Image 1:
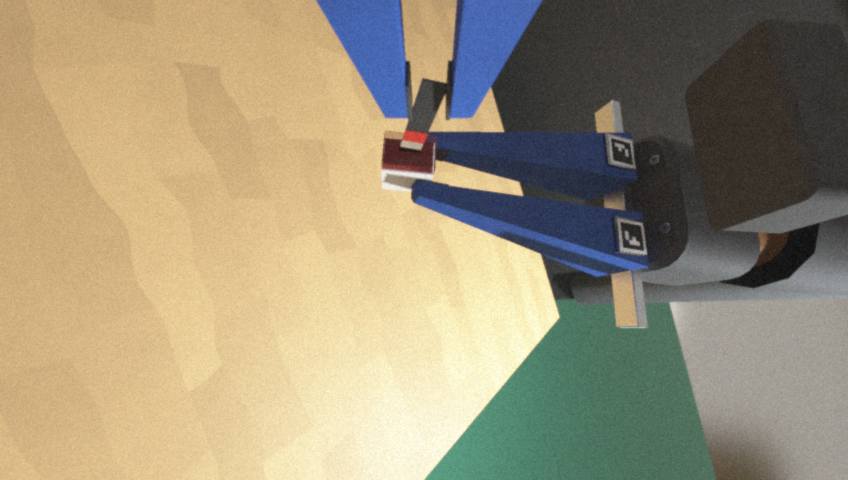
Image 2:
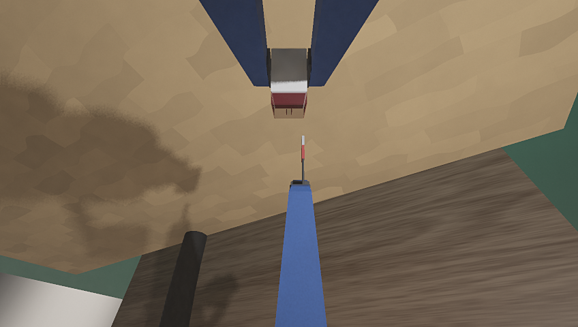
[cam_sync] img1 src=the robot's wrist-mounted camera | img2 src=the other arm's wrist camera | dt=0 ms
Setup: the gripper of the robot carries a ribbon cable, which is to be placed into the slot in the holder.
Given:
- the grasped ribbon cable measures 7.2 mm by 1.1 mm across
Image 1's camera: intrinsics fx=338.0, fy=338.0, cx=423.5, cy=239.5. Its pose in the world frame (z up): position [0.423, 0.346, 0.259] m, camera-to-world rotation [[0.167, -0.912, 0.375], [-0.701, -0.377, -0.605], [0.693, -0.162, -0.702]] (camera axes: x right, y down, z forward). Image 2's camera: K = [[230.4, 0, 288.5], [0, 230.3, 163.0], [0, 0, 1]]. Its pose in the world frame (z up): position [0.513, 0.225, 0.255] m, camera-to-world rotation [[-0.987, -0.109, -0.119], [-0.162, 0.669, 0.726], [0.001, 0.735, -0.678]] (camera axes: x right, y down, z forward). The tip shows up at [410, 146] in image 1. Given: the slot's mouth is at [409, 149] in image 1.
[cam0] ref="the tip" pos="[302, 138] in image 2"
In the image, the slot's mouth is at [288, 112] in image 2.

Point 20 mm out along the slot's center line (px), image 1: [413, 117]
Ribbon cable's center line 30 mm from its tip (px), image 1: [433, 88]
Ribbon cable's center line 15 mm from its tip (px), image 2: [302, 171]
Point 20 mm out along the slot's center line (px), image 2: [288, 157]
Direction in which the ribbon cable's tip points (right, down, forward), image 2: [0.01, -0.98, 0.21]
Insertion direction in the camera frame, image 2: [0.00, -1.00, 0.09]
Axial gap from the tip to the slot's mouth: 11.7 mm
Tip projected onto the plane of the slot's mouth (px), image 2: [302, 112]
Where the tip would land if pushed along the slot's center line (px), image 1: [408, 163]

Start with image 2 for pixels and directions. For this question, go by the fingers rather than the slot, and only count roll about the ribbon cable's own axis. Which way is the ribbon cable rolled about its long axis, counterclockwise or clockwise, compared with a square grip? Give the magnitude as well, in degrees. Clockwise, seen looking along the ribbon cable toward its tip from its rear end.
Clockwise, 2°

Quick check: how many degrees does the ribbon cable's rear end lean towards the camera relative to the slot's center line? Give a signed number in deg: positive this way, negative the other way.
7

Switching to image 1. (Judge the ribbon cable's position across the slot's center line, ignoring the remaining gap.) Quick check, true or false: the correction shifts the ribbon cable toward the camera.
False

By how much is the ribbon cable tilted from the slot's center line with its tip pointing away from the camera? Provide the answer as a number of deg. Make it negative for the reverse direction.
-1
